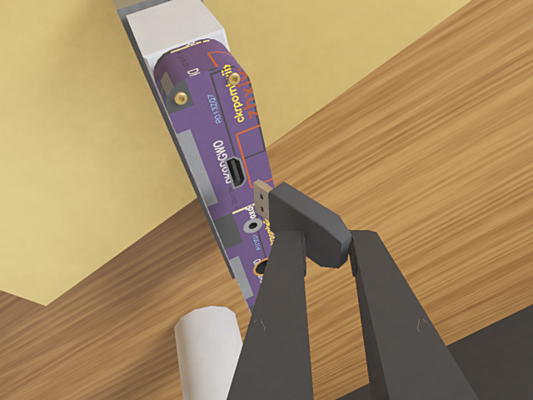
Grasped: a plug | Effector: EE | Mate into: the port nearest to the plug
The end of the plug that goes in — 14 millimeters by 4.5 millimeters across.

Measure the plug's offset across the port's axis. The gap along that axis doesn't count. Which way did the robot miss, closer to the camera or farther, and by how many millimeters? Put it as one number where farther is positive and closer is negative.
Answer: -0.9 mm
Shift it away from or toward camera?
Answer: Away
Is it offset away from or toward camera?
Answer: Toward
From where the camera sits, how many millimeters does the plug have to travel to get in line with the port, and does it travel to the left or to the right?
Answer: 3.1 mm, to the left
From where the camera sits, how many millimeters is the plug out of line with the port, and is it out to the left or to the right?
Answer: 3.1 mm, to the right
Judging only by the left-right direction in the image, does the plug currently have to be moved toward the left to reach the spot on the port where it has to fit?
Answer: Yes
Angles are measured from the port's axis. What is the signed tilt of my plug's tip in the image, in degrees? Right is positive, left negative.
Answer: -22.2°
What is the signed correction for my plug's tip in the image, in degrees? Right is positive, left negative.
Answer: 22.2°
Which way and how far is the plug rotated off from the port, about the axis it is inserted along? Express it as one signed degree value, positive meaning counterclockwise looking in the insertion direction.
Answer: -8.9°
